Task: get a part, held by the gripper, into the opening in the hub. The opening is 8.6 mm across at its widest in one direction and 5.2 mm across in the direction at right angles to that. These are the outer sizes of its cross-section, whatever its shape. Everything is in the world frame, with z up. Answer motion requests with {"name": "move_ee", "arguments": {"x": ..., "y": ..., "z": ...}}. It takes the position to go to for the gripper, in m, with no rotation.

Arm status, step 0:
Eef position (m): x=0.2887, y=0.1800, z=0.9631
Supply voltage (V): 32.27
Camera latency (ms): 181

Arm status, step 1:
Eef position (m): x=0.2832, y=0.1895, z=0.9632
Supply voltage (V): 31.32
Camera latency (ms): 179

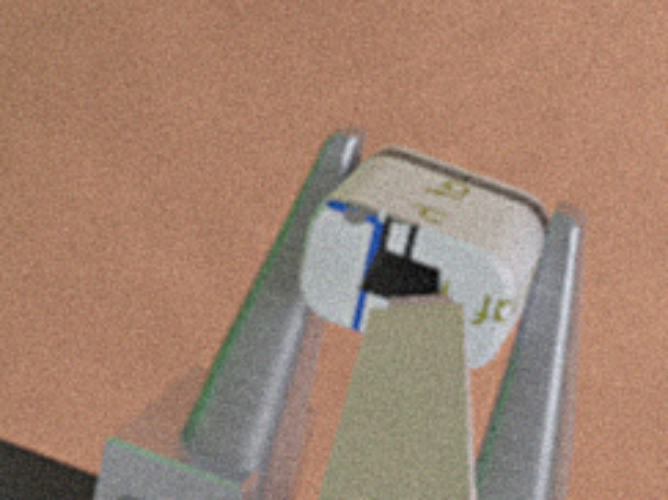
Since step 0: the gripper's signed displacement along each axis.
x=-0.0055, y=0.0095, z=0.0001
